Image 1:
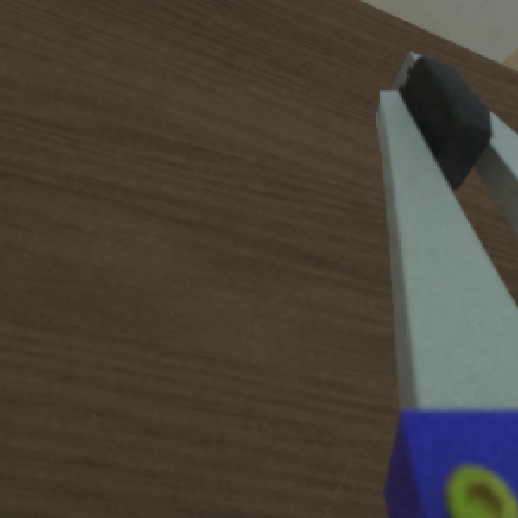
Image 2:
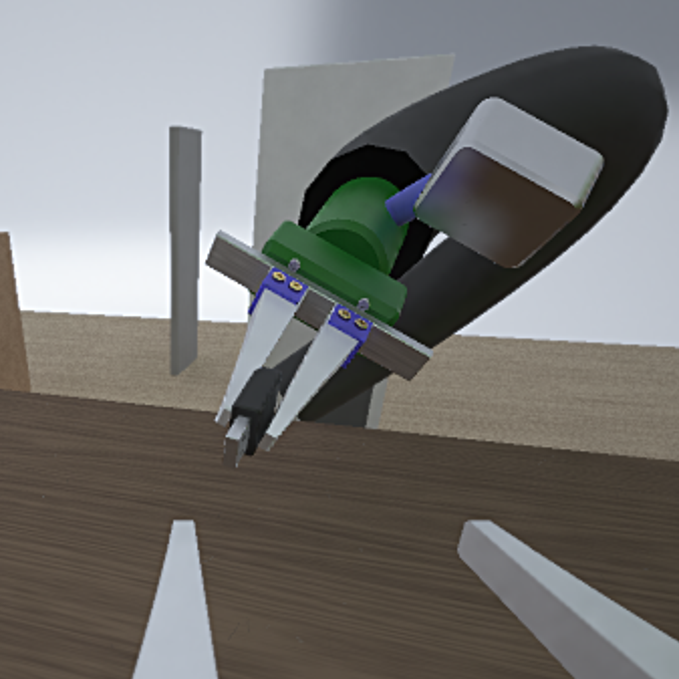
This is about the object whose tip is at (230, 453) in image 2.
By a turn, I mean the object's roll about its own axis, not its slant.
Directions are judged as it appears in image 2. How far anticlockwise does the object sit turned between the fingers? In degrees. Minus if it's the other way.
19
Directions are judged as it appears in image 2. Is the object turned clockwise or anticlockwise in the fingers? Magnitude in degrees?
anticlockwise, 19°
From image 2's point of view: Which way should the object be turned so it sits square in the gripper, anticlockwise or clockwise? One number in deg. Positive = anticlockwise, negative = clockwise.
-19
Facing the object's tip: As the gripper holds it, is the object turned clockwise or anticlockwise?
anticlockwise
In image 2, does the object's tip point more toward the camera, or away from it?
toward
